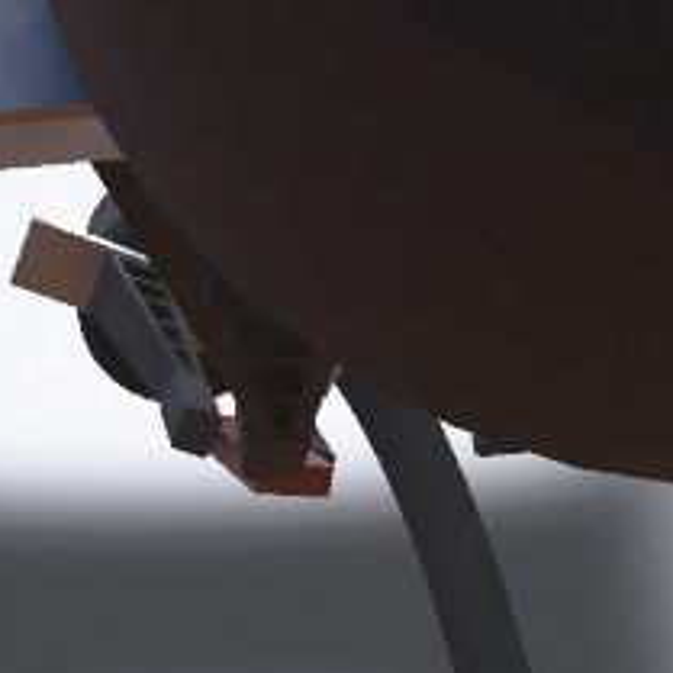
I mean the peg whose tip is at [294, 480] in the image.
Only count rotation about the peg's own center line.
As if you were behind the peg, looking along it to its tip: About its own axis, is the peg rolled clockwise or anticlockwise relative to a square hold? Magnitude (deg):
Clockwise, 12.8°

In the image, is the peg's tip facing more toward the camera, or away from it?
Toward
